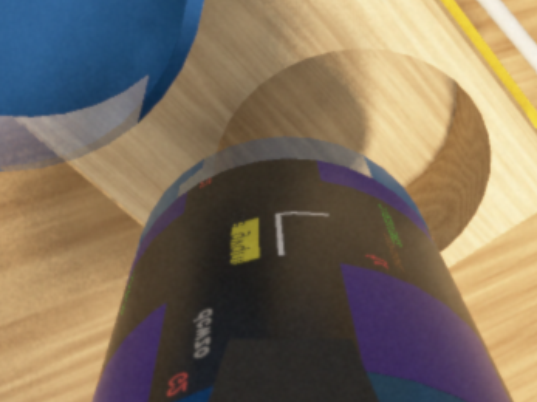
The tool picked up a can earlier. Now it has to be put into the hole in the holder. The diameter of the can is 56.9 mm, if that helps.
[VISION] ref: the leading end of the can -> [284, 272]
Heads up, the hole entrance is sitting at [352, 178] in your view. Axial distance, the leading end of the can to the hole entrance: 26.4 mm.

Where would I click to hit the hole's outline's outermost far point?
[364, 284]

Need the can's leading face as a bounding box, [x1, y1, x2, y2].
[149, 143, 419, 383]

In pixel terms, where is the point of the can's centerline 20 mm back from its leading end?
[289, 328]

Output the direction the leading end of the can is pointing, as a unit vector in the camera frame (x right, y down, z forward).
[-0.02, -0.40, 0.92]

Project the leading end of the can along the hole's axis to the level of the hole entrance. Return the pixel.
[278, 197]

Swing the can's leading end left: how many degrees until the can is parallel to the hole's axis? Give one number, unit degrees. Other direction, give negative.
-1

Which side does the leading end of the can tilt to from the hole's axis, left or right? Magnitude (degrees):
Left, 1°

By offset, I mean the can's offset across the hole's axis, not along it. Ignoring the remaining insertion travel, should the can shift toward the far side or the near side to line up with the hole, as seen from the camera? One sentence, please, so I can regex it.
It should shift toward the near side.

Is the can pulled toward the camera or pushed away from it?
pushed

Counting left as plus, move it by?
-16.7 mm

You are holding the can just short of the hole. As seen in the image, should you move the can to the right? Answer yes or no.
Yes

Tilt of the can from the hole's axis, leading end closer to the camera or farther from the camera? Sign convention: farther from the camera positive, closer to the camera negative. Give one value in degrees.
+10
